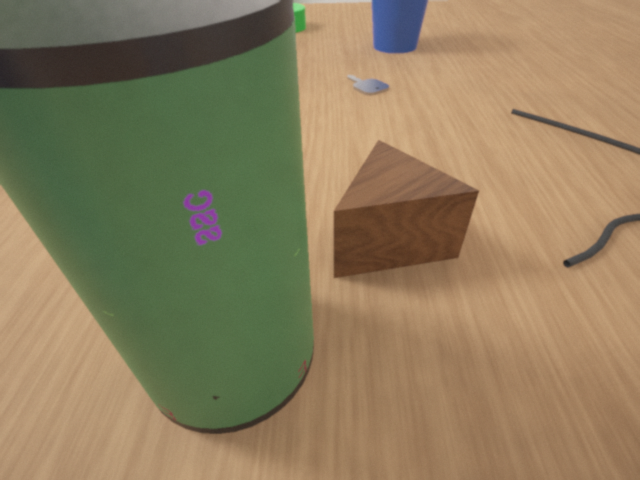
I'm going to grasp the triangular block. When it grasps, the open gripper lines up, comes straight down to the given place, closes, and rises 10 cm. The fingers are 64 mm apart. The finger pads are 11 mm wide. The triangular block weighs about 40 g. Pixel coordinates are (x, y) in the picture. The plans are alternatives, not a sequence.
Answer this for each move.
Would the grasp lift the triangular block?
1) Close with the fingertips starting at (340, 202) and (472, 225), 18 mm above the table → Yes.
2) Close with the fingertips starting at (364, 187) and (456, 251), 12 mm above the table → Yes.
